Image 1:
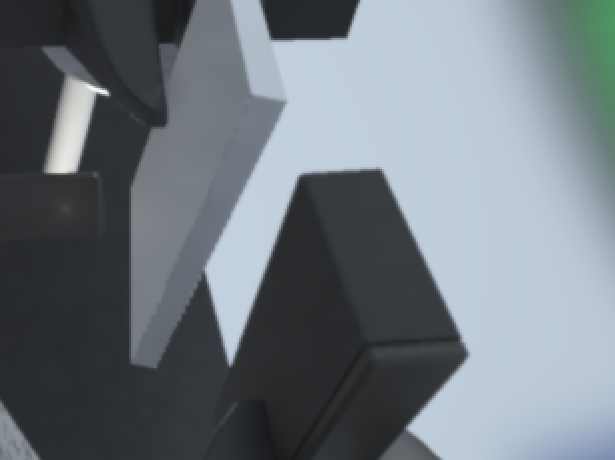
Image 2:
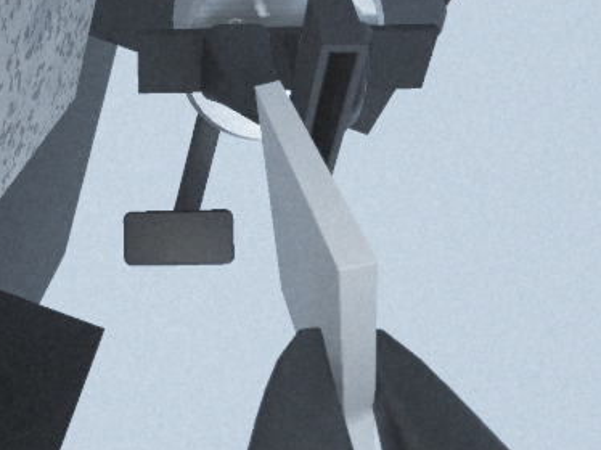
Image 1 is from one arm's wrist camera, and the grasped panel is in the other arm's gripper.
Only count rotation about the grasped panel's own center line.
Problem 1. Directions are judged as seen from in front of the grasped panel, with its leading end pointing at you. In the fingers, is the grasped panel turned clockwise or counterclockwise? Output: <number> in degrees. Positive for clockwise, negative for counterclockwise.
12
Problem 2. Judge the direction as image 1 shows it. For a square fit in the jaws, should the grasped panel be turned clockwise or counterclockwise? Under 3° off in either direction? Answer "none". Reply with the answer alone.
Counterclockwise
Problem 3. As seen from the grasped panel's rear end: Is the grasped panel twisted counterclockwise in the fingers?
Yes
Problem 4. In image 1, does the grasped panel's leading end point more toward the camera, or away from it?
Toward
